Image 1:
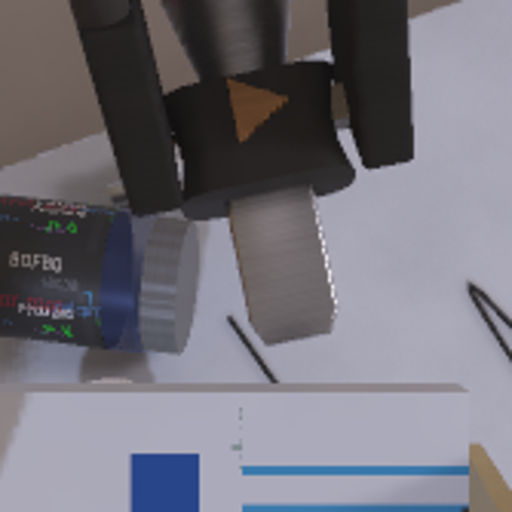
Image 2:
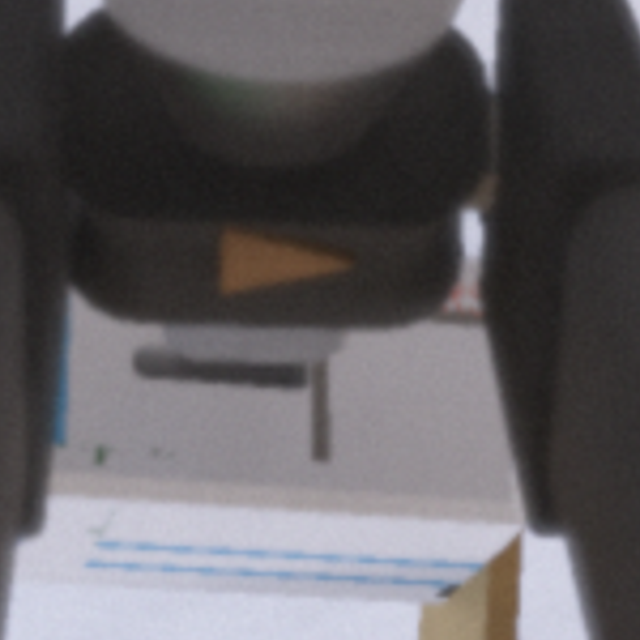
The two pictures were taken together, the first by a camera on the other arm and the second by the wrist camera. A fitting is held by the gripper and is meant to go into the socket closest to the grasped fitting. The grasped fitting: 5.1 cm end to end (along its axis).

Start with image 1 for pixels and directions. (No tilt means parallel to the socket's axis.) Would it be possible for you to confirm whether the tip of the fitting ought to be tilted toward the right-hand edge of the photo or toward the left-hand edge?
It ought to be tilted toward the left-hand edge.

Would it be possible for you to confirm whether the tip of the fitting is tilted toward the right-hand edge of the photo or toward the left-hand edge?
It is tilted toward the right-hand edge.

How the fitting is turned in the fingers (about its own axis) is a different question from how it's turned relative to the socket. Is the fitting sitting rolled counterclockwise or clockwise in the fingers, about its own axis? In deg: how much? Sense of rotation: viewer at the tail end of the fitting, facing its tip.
Clockwise, 1 degree

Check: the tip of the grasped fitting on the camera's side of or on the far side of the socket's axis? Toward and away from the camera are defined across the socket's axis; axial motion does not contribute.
Camera's side

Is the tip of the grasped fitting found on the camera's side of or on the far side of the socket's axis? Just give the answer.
Camera's side

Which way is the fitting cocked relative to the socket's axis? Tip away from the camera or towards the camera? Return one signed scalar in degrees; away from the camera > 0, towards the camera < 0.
0
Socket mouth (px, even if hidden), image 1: (293, 389)
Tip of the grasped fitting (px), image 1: (299, 339)
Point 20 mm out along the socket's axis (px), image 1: (293, 249)
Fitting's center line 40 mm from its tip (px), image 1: (241, 65)
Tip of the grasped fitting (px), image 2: (255, 350)
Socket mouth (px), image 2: (222, 366)
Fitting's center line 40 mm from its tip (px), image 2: (274, 77)
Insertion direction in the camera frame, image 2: [-0.31, 0.40, 0.86]
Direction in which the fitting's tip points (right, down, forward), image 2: [-0.11, 0.41, 0.90]
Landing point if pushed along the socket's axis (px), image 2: (233, 384)
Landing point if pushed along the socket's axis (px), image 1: (299, 388)

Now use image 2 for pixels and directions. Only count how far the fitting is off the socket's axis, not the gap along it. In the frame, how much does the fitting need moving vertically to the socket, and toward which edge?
1.3 mm, toward the top edge

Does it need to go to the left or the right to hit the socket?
left

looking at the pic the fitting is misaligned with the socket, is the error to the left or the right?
to the right
